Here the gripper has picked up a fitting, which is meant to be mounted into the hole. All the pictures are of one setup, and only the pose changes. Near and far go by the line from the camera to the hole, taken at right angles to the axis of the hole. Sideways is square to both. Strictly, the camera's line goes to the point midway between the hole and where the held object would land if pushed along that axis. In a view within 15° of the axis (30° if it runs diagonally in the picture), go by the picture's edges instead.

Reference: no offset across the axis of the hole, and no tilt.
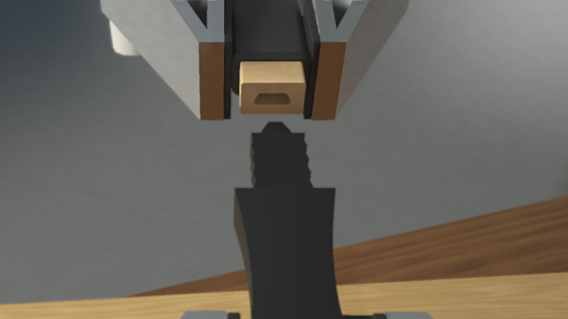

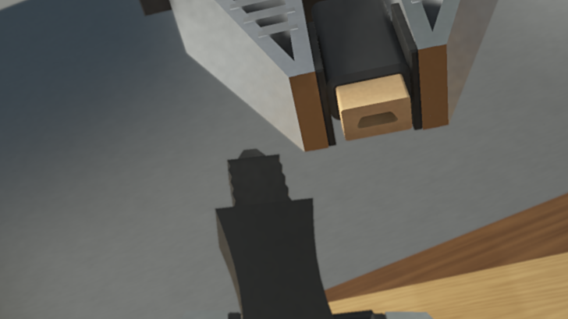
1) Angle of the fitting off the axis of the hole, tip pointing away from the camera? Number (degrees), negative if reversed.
6

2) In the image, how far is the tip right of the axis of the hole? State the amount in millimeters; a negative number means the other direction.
-22.3

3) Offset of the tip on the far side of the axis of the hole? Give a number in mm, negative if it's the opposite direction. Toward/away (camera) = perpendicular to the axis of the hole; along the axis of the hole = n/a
2.0
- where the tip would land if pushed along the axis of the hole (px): (250, 150)

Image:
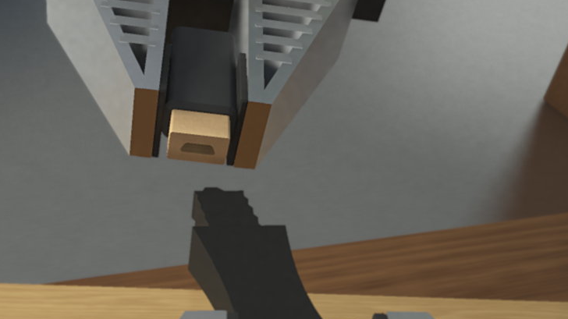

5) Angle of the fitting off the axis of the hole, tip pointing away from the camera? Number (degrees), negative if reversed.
18

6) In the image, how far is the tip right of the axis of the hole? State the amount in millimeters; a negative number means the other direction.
2.6

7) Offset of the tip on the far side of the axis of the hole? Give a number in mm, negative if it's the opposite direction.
0.4
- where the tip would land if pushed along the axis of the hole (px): (211, 150)

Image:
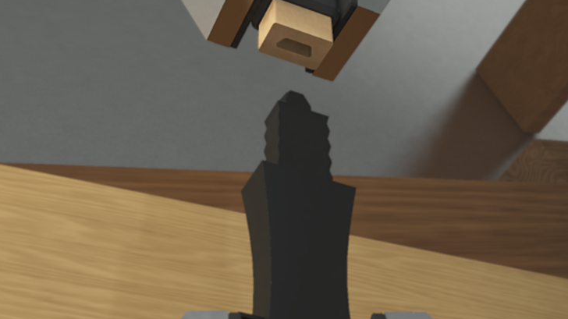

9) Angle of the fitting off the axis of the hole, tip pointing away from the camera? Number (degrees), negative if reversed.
0

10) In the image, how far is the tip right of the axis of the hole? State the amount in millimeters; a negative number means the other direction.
-0.1

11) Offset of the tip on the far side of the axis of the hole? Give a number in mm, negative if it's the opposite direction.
0.3
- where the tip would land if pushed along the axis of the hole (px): (294, 48)

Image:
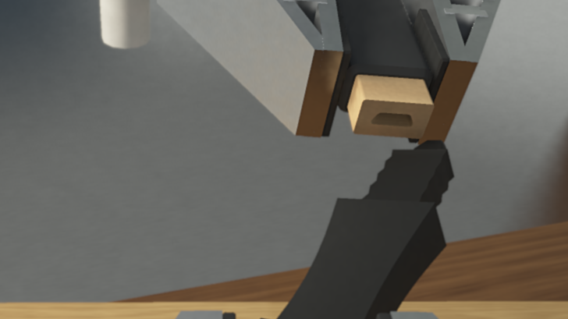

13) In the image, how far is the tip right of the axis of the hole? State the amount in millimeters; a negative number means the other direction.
4.9

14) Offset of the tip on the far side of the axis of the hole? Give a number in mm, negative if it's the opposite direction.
6.7
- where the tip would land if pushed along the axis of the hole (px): (433, 138)

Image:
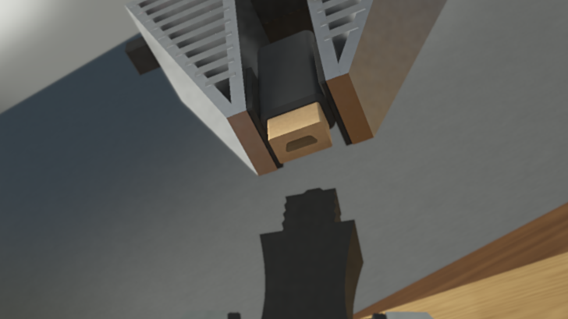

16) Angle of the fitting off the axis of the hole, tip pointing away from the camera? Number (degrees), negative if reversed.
16

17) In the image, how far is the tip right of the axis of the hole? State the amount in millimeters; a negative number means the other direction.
1.4

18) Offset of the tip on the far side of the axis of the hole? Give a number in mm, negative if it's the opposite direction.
-1.7
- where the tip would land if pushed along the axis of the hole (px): (306, 135)

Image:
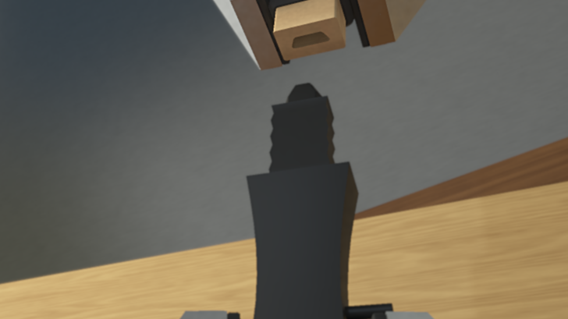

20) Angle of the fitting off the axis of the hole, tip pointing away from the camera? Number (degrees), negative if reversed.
-2

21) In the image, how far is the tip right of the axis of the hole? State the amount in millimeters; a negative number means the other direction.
-0.6

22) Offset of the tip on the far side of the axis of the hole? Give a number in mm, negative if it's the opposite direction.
-2.0
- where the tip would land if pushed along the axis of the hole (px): (306, 30)

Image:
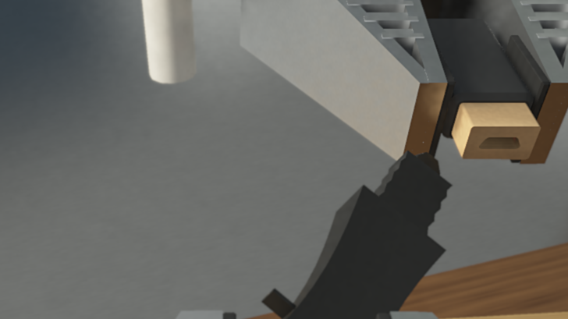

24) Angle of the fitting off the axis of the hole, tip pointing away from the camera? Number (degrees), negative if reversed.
18

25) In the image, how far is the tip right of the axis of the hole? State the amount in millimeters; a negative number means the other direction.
-10.9
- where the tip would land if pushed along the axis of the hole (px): (427, 147)
